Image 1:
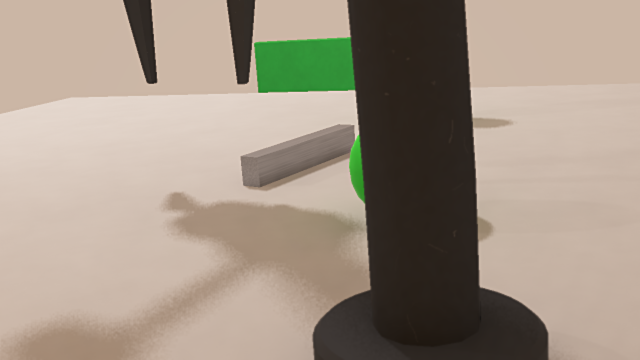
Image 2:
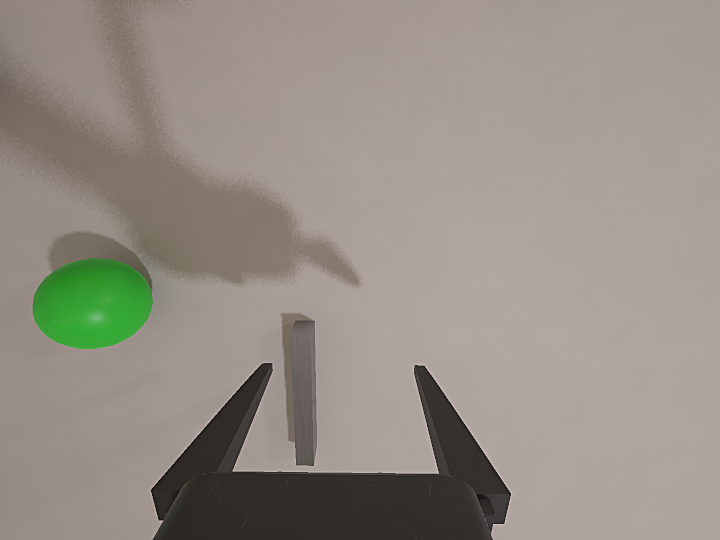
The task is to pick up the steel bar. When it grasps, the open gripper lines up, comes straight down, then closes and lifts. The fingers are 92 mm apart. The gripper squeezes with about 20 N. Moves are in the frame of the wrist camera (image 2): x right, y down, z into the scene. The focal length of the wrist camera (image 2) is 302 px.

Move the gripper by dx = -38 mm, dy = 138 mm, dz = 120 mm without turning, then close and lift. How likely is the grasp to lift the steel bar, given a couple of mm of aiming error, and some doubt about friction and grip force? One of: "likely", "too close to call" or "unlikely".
unlikely

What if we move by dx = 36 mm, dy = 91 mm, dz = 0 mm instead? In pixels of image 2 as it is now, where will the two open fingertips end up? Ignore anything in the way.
(327, 506) and (468, 507)

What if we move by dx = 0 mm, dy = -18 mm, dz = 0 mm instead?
(272, 338) and (414, 340)

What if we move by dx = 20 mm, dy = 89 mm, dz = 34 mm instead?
(311, 469) and (432, 470)

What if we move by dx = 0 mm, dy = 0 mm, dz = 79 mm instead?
(297, 338) and (398, 340)

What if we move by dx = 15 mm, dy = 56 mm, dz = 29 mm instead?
(303, 429) and (427, 431)

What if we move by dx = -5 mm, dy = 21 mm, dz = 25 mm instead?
(276, 384) and (401, 386)

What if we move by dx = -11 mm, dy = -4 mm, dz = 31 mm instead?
(270, 347) and (392, 349)

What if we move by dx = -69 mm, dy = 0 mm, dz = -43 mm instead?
(111, 393) and (292, 396)
